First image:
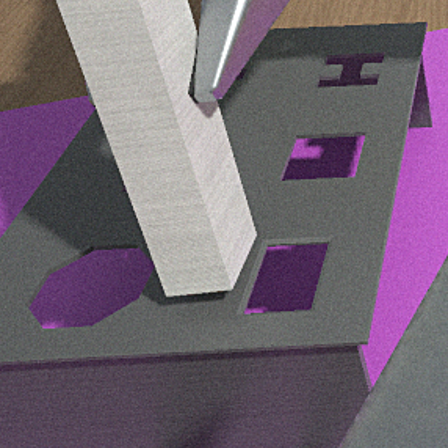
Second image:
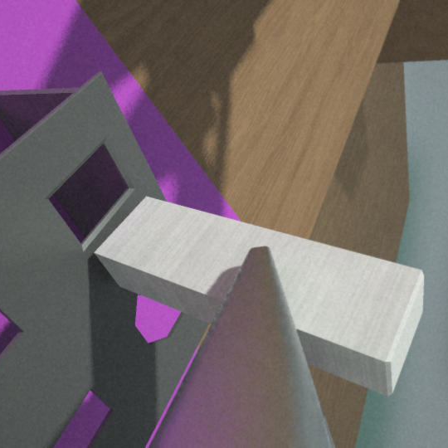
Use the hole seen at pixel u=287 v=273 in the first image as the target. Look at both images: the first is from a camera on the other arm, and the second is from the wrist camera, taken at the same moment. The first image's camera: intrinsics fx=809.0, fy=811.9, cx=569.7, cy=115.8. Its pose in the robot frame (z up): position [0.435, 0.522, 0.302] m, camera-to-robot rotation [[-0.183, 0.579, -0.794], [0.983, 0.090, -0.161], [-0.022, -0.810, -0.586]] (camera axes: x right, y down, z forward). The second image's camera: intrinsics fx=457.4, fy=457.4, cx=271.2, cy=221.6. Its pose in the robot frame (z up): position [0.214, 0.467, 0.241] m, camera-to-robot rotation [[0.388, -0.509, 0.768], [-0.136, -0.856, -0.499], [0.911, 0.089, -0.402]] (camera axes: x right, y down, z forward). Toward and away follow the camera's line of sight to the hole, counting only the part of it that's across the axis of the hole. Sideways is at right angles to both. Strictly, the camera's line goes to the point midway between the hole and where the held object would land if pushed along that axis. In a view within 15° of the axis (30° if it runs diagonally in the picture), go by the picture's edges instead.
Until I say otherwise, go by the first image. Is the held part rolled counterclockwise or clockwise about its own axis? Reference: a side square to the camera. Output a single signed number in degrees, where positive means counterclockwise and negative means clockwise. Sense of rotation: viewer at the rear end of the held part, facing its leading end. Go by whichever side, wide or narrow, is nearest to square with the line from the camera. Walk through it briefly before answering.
Across its leading end, its midline runs from (186,269) to (242,263)
Square to the camera, that would run from (185,276) to (243,256)
So it's rolled about 26° clockwise
Answer: -26
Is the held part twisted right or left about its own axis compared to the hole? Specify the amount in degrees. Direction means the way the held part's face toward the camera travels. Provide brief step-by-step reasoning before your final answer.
Across its leading end, its midline runs from (186,269) to (242,263)
Matched to the hole, that would run from (186,268) to (242,264)
So it's rolled about 2° right
Answer: Right, 2°
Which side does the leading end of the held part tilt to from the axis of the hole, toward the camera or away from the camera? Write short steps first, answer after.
If it were straight, the held part would be seen about 49° from end-on
It's seen about 58° from end-on
Its rear end leans 58 - 49 = 9° away from the camera, so its leading end points toward the camera
Answer: Toward
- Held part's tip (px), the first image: (214,266)
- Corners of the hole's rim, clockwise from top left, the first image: (266,242), (328,239), (310,307), (241,311)
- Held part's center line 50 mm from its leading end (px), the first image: (158,97)
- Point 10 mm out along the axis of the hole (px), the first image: (278,247)
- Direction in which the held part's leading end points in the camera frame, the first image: [0.07, 0.89, 0.46]
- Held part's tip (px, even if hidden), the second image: (131,240)
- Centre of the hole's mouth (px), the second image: (95,193)
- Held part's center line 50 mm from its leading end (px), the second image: (268,286)
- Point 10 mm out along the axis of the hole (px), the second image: (122,195)
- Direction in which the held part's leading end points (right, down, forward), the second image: [-0.86, -0.22, 0.47]
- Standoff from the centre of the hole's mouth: 3.5 mm
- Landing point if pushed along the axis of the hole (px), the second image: (122,239)
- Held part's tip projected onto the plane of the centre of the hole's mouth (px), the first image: (218,275)
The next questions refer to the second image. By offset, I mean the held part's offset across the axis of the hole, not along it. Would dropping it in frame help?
No
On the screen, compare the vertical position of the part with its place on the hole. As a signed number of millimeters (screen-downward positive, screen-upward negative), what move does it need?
-12.8 mm
